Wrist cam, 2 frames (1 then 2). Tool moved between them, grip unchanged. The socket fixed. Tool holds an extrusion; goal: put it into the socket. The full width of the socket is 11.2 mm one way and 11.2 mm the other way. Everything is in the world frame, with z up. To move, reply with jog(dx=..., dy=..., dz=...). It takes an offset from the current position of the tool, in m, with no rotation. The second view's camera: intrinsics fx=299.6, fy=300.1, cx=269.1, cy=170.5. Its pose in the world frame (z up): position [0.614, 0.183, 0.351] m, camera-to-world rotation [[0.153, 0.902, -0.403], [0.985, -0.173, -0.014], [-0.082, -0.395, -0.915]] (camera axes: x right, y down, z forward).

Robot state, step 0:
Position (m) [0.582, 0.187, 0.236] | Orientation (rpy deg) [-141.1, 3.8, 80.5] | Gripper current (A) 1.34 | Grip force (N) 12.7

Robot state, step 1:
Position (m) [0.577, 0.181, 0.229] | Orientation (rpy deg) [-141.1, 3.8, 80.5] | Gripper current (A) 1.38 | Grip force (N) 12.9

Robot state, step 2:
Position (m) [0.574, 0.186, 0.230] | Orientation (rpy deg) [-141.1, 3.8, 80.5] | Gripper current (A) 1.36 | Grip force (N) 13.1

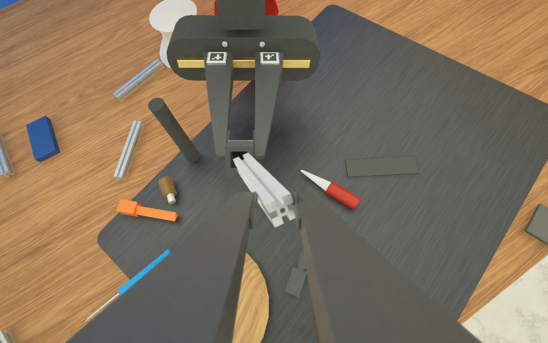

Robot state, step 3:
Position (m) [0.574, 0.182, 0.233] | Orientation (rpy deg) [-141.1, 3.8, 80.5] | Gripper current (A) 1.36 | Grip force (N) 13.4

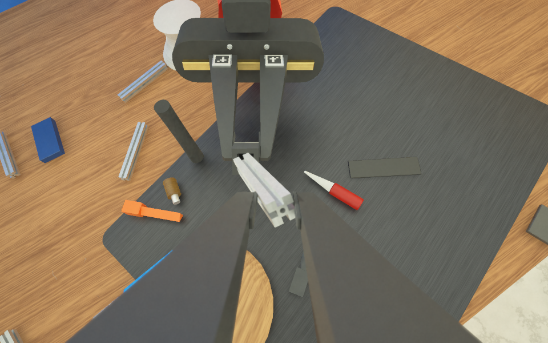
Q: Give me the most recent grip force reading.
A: 13.4 N
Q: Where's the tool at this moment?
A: [0.574, 0.182, 0.233]
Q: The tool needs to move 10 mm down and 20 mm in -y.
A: jog(dx=0.000, dy=-0.020, dz=-0.010)
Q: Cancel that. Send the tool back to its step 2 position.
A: jog(dx=0.000, dy=0.004, dz=-0.003)
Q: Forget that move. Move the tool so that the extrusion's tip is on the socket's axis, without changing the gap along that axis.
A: jog(dx=0.003, dy=0.000, dz=-0.002)
